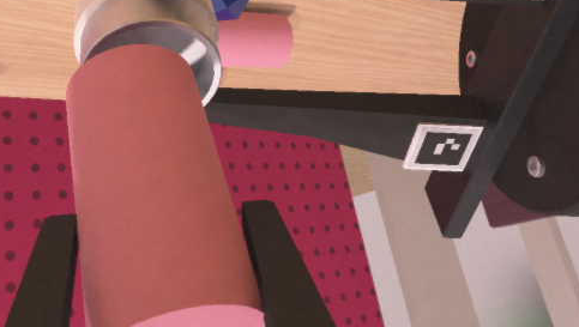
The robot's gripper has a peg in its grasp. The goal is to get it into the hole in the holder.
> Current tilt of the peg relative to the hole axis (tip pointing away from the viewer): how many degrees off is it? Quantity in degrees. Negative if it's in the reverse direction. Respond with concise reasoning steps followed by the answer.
If it were straight, the peg would be seen about 42° from end-on
It's seen about 48° from end-on
Its rear end leans 48 - 42 = 6° away from the viewer, so its tip points toward the viewer
Final answer: -6

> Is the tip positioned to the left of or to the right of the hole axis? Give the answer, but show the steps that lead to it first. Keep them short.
Tip at [131, 91], hole at [152, 77]
Gap along the axis ≈ 4.3 mm
Pushed straight in, it lands at [130, 78]
Its miss has a component of 21.6 px to the left
Scale that way ≈ 4.52 px/mm
Offset = 21.6 / 4.52 = 4.8 mm
Final answer: Left

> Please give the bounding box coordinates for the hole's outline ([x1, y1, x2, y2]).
[88, 26, 214, 123]

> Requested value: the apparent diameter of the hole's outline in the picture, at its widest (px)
126 px

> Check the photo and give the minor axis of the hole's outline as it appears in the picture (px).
96 px

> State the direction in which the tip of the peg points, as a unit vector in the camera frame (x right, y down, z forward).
[-0.21, -0.67, 0.71]

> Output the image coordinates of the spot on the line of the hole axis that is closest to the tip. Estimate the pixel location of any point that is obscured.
[153, 90]
